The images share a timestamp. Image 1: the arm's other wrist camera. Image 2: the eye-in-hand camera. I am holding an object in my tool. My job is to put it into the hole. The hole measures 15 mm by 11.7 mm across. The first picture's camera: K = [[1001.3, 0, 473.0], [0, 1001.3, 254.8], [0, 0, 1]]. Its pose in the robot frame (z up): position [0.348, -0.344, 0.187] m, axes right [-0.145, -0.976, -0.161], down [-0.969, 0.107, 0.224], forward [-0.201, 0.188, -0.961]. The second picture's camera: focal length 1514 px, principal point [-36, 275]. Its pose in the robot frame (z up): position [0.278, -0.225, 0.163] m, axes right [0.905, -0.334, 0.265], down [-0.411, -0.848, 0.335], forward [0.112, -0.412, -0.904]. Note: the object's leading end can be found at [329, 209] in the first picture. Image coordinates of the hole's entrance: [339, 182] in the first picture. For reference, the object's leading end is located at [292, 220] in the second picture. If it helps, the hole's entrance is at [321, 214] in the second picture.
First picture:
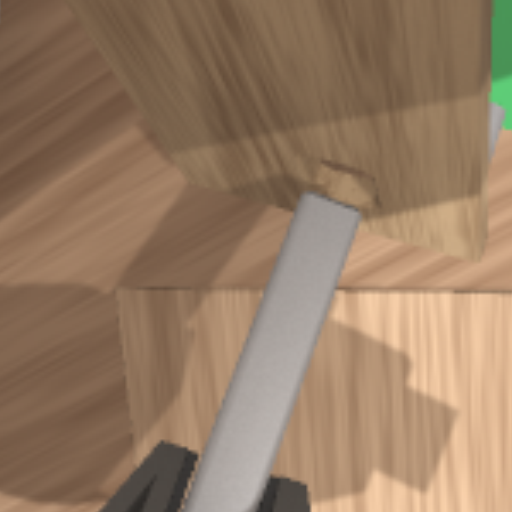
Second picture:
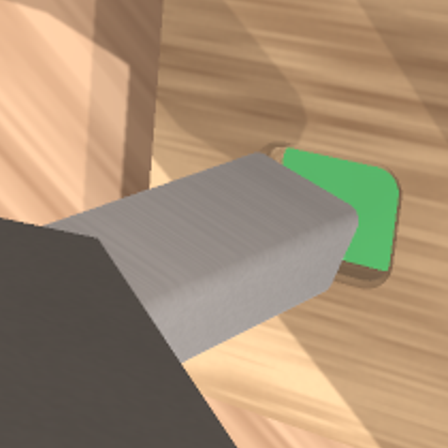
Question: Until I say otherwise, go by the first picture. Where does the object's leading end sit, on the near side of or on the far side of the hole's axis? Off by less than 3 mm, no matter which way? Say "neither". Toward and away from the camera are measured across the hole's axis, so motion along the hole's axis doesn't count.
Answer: neither
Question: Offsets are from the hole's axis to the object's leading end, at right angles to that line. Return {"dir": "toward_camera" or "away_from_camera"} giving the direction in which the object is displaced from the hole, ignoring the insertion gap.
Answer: {"dir": "away_from_camera"}
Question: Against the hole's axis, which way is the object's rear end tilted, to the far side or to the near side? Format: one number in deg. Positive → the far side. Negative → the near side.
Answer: 0.0
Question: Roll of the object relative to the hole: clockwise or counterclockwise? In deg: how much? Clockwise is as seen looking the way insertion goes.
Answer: 17.3° clockwise
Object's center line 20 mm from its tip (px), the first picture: [286, 325]
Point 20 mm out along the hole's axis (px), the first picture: [297, 297]
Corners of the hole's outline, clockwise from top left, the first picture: [296, 153], [369, 173], [378, 210], [312, 191]
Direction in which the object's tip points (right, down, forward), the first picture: [0.28, -0.91, 0.32]
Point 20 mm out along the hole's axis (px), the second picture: [213, 260]
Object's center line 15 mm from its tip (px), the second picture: [209, 255]
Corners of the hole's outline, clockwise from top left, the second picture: [261, 143], [398, 173], [383, 288], [250, 252]
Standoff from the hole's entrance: 4.6 mm
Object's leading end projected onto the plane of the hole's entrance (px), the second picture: [315, 210]
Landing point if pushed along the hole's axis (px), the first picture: [338, 184]
